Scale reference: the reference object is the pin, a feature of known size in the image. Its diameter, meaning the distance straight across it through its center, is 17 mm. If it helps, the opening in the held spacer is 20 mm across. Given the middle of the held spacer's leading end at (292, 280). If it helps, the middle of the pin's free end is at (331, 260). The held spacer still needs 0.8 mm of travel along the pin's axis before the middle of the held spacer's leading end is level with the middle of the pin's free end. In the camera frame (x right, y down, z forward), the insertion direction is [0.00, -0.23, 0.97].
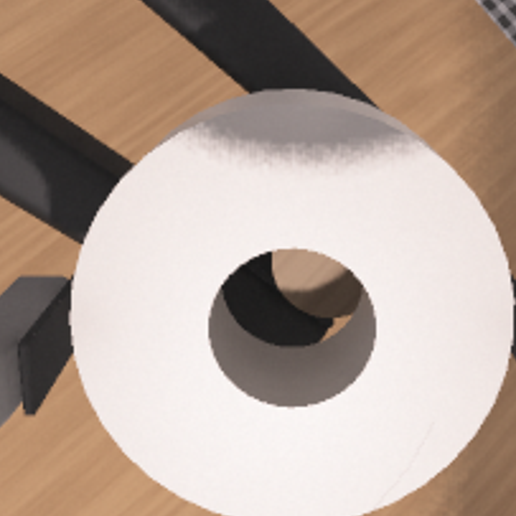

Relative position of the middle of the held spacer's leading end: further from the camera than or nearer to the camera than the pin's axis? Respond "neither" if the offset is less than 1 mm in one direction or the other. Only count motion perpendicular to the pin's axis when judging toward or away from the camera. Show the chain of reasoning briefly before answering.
Leading end at (292, 280), pin at (331, 260)
Gap along the axis ≈ 0.8 mm
Pushed straight on, it lands at (292, 278)
Its miss has a component of 14.9 px further from the camera
Scale that way ≈ 6.87 px/mm
Offset = 14.9 / 6.87 = 2.2 mm
Final answer: further
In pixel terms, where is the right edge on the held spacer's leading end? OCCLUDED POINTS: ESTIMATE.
(480, 265)
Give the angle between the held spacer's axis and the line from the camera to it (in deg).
16 deg
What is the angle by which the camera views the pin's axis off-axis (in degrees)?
15 deg
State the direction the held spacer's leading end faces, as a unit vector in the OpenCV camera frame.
[0.00, -0.23, 0.97]
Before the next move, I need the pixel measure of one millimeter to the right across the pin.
7.1
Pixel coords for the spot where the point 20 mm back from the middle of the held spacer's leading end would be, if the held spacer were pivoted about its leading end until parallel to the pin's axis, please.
(292, 325)
